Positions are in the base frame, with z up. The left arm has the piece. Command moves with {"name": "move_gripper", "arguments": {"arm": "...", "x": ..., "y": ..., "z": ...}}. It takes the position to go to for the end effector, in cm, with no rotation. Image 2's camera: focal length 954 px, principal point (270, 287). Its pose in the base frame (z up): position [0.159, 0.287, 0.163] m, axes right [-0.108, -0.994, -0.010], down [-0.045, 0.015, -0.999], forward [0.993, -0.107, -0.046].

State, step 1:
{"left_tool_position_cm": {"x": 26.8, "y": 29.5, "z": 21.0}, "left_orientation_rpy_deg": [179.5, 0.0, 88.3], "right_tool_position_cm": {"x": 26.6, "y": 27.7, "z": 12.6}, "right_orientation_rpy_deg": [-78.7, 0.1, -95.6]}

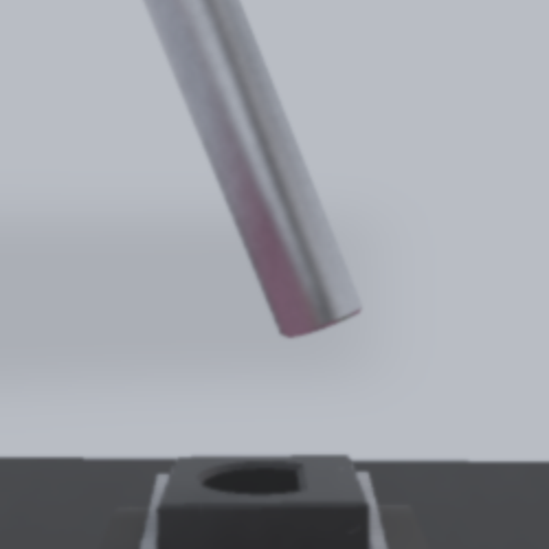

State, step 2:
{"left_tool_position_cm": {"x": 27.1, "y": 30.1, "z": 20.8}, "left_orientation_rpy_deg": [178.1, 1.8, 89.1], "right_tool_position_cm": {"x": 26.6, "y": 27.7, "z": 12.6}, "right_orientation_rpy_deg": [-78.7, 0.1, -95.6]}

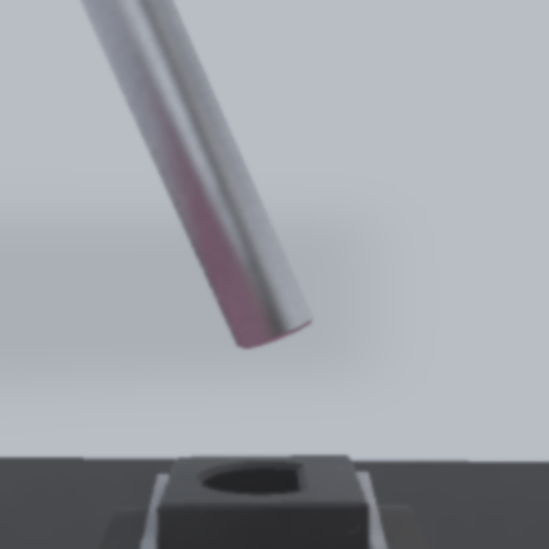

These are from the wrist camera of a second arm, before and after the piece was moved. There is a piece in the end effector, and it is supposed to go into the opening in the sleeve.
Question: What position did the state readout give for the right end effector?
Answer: {"x": 26.6, "y": 27.7, "z": 12.6}
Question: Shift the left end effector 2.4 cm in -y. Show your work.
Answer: Now at {"x": 27.1, "y": 30.1, "z": 20.8}
Move by {"x": 0.0, "y": -2.4, "z": 0.0}
x: 27.1 + 0.0 = 27.1
y: 30.1 - 2.4 = 27.7
z: 20.8 + 0.0 = 20.8
Answer: {"name": "move_gripper", "arguments": {"arm": "left", "x": 27.1, "y": 27.7, "z": 20.8}}
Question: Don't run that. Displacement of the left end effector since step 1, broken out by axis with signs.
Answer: {"x": 0.3, "y": 0.6, "z": -0.2}
